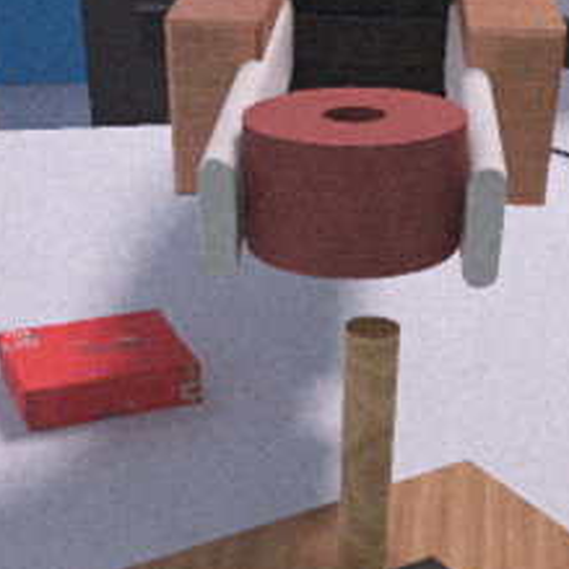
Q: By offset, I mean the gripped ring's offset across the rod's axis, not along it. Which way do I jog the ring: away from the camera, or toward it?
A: toward
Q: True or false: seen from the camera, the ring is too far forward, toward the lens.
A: False
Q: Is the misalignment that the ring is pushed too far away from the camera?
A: Yes
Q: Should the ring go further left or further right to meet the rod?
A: right
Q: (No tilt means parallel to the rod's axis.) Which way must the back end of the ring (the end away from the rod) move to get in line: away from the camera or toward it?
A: Toward it
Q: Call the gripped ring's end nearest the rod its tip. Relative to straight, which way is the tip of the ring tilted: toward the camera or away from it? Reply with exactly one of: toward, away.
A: toward
